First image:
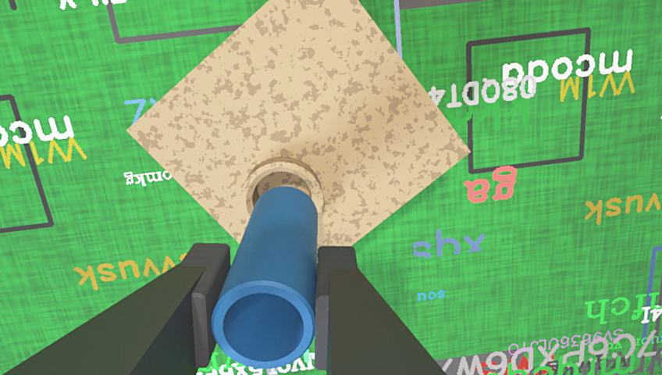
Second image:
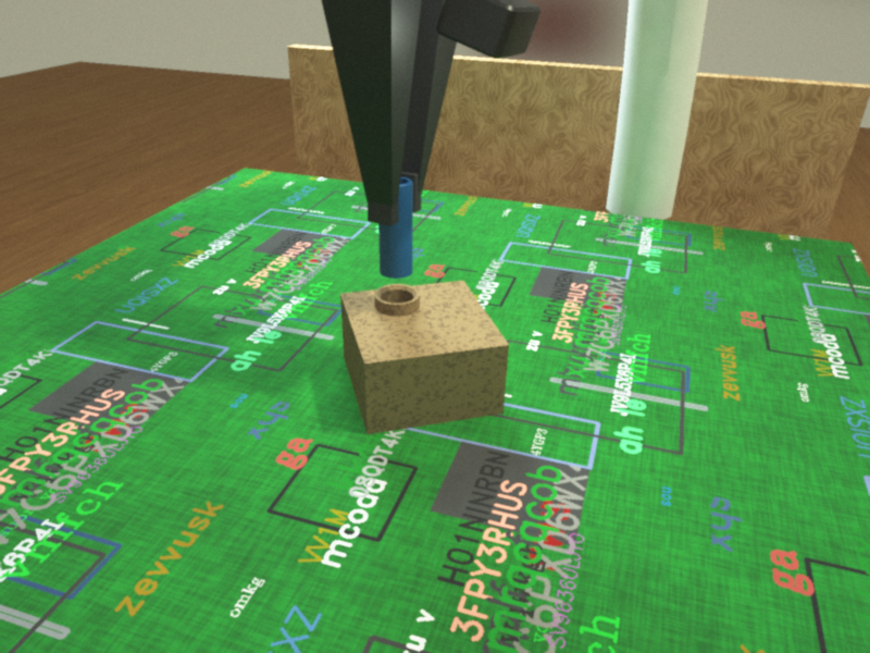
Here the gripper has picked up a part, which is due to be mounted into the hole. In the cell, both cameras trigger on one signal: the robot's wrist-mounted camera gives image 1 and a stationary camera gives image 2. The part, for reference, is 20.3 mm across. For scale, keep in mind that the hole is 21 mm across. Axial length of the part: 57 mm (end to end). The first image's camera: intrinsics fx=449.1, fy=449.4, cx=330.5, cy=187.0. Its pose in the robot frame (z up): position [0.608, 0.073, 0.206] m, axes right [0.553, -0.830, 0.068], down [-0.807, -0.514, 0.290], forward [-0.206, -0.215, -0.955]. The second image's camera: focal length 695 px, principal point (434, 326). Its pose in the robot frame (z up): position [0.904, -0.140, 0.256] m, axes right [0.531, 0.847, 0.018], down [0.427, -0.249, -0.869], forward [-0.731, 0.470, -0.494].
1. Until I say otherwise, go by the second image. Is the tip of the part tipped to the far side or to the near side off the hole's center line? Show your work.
Tip at (396, 272)
30 mm back along its center line: (395, 225)
If it were straight, that would be at (395, 226)
The difference has a component of 1.0 px to the far side
At about 0.62 px/mm, that's 1.0 / 0.62 = 1.6 mm
Its tail end leans asin(1.6 / 30) = 3° that way, so its tip points to the near side
So: Near side

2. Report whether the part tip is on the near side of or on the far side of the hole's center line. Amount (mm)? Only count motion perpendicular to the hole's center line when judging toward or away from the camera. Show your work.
The second image: tip at (396, 272), hole at (397, 294)
The first image: tip at (285, 216), hole at (282, 201)
Let g be the gap along the axis, d the offset away from the second image's camera, and s the offset to the right in the second image
s ≈ -0.3 mm
In the second image it looks 13.5 mm out along the axis: 0.89 g + 0.45 d = 13.5
In the first image it looks 1.5 mm across the axis (right is positive): -0.82 d - 0.57 s = 1.5
Solving: g = 16.0 mm, d = -1.6 mm
So: 1.6 mm to the near side
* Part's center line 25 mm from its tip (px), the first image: (278, 253)
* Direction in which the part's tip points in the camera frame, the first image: [-0.02, -0.32, 0.95]
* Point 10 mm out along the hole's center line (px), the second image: (396, 279)
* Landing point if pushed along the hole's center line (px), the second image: (396, 295)
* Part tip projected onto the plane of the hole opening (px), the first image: (286, 200)
